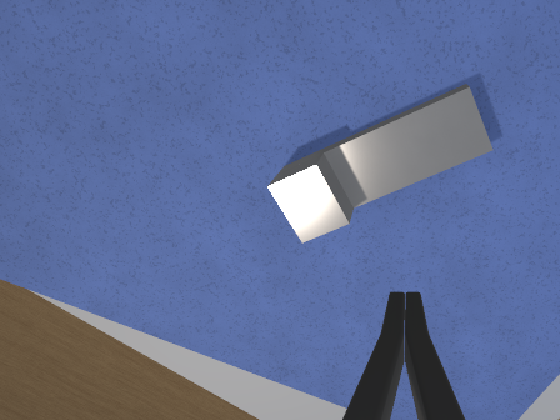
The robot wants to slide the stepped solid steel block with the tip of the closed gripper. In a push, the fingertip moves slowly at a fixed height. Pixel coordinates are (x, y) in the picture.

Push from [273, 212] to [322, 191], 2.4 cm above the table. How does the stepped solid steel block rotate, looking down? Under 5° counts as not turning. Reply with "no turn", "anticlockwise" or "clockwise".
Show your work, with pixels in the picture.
In the picture, it goes mostly right.
The center of mass is at [364, 169]. Projected to the push's height, it's at [363, 173].
The push's line passes through the center of mass.
Pushing right, through the center of mass, slides it with almost no turn.
Answer: no turn
